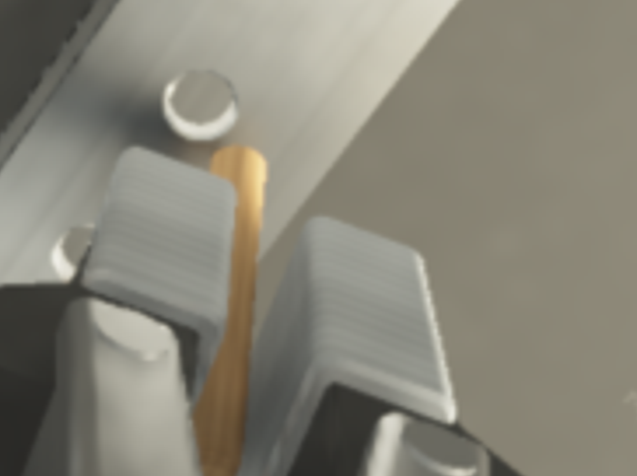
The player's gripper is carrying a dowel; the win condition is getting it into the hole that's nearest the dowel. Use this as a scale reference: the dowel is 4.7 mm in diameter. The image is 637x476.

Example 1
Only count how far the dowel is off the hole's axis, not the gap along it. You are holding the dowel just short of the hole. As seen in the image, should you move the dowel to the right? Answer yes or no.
No
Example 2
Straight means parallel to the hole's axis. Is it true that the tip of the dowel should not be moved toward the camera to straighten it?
Yes
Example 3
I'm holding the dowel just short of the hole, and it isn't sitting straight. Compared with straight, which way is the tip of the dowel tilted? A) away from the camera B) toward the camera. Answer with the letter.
B
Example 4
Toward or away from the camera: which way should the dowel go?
Toward the camera
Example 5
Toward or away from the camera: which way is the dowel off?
Away from the camera
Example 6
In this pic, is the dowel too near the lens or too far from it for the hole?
Too far
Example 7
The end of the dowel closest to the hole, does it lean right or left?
It leans right.
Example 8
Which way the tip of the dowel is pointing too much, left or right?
It points too much to the right.
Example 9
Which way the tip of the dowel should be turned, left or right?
It should be turned to the left.
